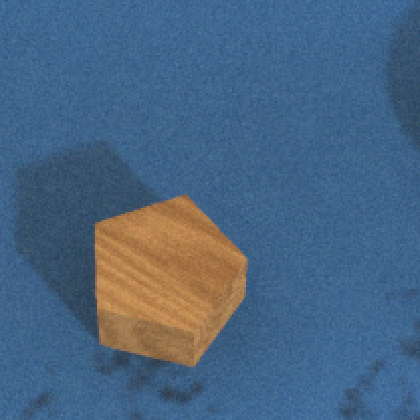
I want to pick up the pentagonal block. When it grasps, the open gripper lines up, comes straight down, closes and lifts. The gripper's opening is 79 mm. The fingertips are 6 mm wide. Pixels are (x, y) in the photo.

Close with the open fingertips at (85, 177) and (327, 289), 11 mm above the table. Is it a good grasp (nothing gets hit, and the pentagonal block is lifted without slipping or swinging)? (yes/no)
no
